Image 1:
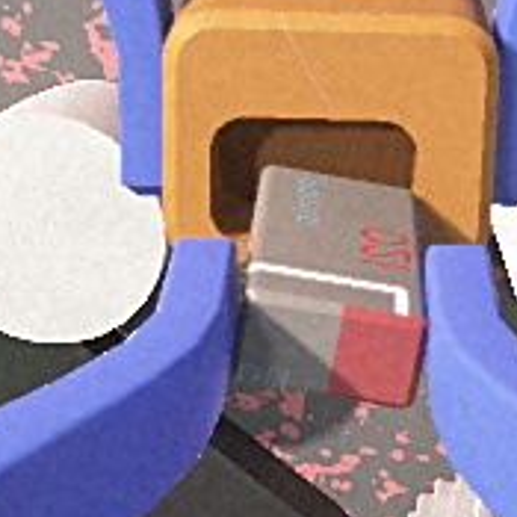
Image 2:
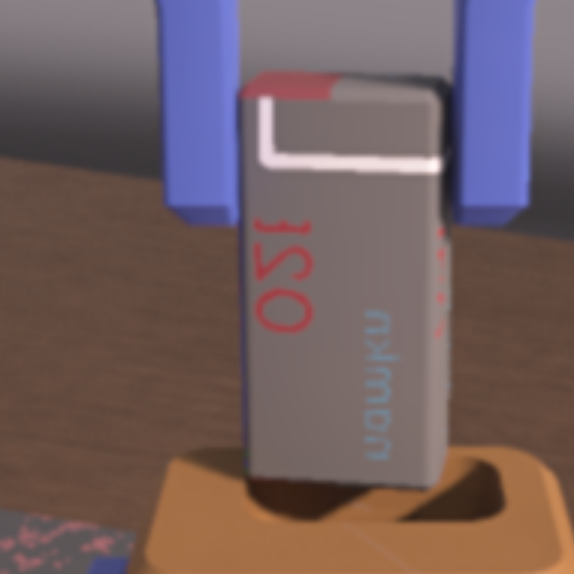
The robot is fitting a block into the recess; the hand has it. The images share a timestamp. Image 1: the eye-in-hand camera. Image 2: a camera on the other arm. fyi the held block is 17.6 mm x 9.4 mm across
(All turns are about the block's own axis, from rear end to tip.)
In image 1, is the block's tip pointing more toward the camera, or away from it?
away

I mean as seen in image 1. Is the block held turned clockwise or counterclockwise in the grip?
clockwise
